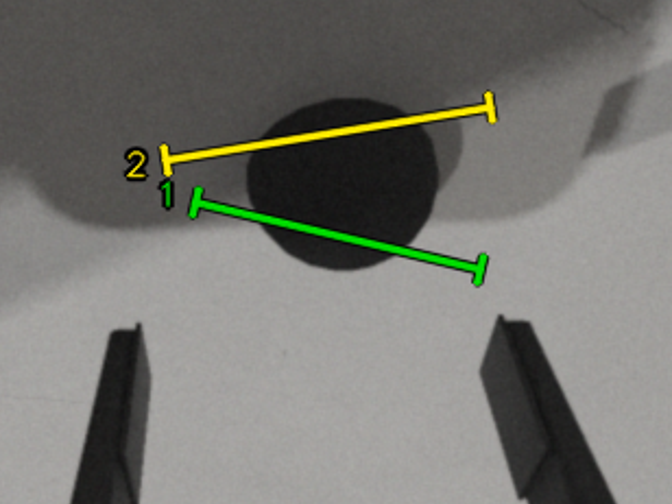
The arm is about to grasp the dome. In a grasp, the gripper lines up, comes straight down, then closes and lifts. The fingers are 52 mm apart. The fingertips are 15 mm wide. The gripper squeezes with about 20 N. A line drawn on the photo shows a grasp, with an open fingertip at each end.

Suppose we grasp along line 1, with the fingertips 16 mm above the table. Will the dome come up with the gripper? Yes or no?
No
